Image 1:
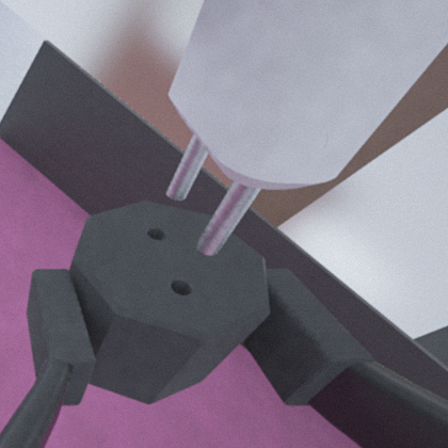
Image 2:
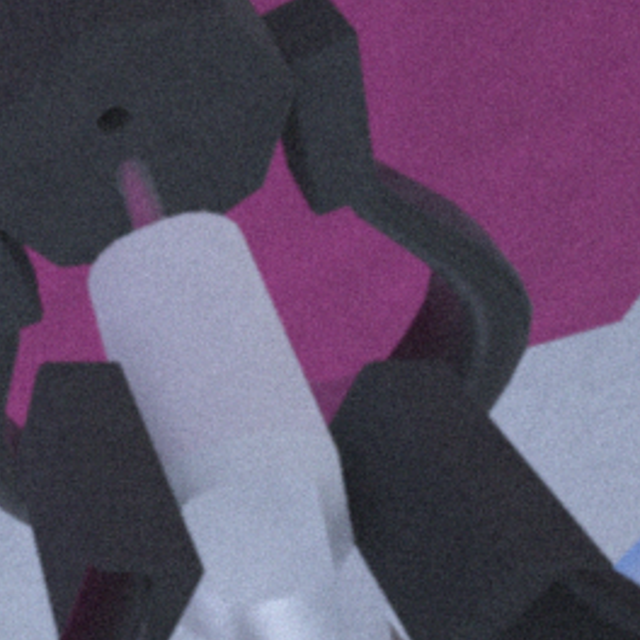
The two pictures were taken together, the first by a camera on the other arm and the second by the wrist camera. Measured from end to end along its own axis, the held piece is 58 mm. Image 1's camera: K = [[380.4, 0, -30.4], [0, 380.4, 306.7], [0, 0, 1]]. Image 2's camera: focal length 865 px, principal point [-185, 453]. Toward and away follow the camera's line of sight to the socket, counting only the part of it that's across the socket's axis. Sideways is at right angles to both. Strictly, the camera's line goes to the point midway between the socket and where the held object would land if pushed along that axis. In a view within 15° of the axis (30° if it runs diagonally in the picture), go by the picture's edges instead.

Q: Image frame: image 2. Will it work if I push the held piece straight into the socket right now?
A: Yes. It's lined up and straight, so slide it straight in.

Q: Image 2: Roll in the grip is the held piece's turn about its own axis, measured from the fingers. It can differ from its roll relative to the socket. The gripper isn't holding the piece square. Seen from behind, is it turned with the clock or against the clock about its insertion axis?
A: It's turned against the clock.
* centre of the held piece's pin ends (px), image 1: [189, 221]
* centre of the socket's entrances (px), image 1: [168, 258]
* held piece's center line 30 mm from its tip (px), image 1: [270, 75]
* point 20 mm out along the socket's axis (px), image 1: [207, 189]
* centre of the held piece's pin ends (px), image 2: [146, 214]
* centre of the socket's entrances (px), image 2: [129, 167]
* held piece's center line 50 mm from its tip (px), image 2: [241, 489]
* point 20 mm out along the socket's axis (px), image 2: [159, 252]
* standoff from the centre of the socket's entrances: 11.5 mm
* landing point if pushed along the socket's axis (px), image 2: [129, 166]
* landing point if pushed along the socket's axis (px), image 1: [168, 258]
